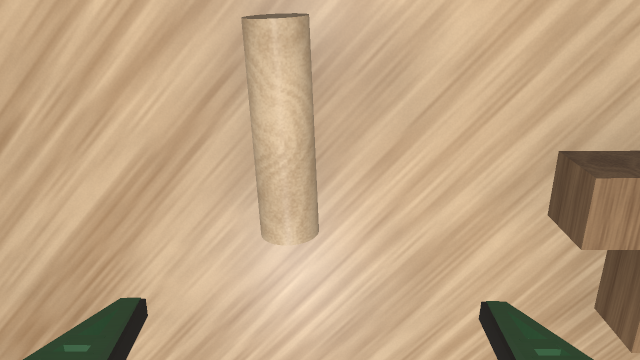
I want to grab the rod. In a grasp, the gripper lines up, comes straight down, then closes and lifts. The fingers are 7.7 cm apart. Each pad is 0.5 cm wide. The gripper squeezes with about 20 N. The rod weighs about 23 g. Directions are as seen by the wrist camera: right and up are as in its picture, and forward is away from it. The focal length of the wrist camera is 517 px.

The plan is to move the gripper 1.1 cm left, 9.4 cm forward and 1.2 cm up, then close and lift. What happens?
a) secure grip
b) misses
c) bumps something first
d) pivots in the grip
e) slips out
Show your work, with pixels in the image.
Open fingertips: [195, 220] and [381, 222]
Their height above the table: 1.2 cm
Way in: clear.
The fingers overlap it by 1.3 cm from their tips.
Width at the pads: 2.3 cm
Once gripped, the pads press on it head-on.
Weight: about 23 g
Center of mass: [283, 132], 3.9 cm horizontally from the middle of where it's gripped
The pads can hold that.
Answer: a
